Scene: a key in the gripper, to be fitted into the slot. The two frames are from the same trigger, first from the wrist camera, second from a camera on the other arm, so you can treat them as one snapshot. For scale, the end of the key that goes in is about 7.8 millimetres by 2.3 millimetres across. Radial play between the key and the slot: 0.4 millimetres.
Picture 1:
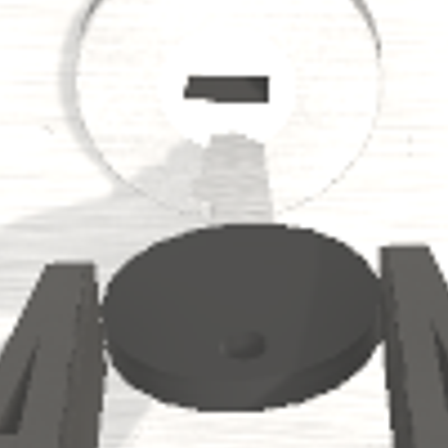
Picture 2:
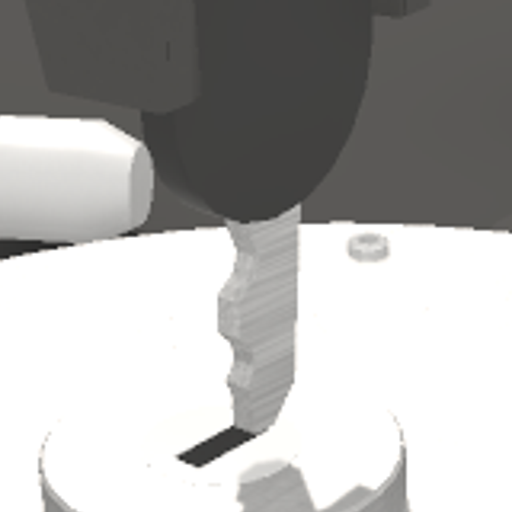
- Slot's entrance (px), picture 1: [227, 89]
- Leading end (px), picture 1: [223, 141]
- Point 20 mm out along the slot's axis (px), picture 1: [218, 189]
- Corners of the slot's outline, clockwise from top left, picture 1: [184, 74], [270, 76], [269, 103], [184, 101]
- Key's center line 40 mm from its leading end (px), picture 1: [248, 378]
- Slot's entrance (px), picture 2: [221, 443]
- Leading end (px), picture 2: [254, 425]
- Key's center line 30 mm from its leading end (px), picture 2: [261, 67]
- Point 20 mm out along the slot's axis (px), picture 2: [208, 226]
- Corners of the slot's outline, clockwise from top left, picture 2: [173, 457], [244, 419], [269, 430], [198, 469]
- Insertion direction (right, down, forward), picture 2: [0.04, 0.86, 0.52]
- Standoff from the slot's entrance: 0.34 cm
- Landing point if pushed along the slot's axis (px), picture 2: [255, 460]
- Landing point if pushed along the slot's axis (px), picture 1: [224, 125]

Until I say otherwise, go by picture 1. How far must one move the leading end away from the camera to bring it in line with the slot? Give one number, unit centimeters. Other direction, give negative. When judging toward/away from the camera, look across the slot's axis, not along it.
-0.42

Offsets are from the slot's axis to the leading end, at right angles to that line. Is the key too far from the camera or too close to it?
Too far from the camera, by 4.2 mm.

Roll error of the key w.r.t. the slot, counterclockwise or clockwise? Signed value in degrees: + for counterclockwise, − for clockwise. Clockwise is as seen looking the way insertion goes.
+5

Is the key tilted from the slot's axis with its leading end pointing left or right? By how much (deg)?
Left, 5 degrees

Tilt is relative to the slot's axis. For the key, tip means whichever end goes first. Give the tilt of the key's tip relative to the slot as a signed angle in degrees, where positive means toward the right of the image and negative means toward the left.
-5°

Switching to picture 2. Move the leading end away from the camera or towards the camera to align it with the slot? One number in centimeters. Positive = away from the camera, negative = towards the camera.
+0.31
